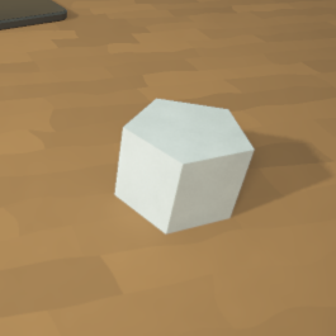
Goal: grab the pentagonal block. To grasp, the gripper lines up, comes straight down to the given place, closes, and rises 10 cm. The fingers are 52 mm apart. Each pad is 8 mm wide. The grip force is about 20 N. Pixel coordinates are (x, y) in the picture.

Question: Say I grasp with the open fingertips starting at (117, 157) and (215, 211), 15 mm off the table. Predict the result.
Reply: It's held firmly, and lifts cleanly.
